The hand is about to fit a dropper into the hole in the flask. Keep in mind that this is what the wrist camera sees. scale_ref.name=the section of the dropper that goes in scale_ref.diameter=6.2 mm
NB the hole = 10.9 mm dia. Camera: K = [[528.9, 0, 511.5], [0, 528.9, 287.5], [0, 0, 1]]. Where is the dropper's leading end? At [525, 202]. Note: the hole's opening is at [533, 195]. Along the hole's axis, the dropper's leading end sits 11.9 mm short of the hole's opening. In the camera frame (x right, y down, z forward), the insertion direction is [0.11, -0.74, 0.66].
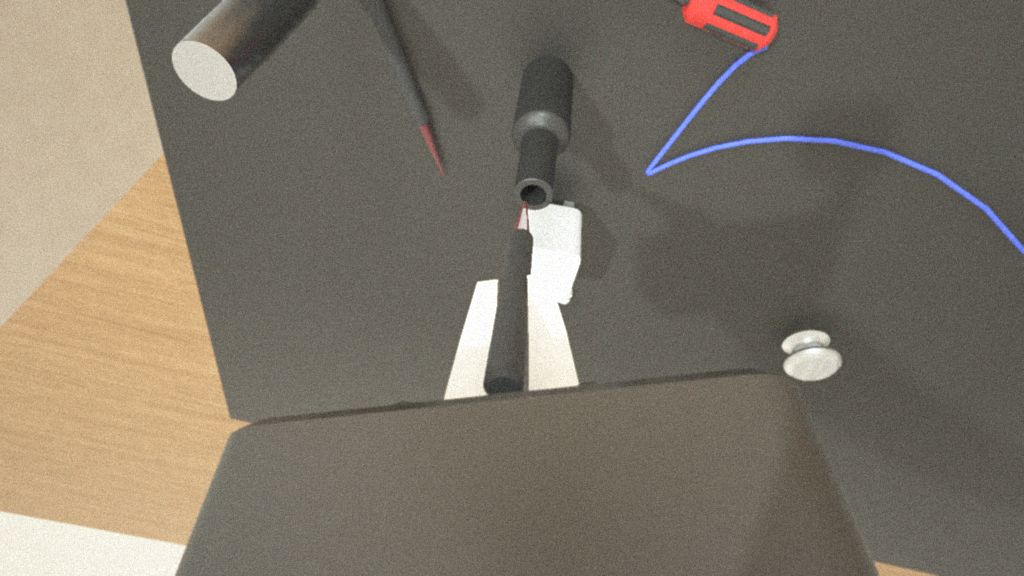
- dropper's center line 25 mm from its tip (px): [522, 226]
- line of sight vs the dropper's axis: 19 degrees
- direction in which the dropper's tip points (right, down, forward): [0.06, -0.48, 0.88]
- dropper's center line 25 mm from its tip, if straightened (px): [519, 247]
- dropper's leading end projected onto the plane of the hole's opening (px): [528, 183]

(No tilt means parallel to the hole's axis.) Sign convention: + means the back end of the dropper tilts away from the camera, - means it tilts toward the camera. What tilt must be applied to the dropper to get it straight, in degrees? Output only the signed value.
+20

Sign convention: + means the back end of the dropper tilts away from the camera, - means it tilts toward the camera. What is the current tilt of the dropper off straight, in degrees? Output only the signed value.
-20

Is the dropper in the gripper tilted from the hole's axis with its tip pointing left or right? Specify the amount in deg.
left, 1 degree

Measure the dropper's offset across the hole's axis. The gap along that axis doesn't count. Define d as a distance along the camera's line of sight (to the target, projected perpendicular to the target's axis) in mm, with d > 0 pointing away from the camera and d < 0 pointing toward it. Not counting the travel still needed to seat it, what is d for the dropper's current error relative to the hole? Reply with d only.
-5.7

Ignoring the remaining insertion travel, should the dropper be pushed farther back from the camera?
Yes.
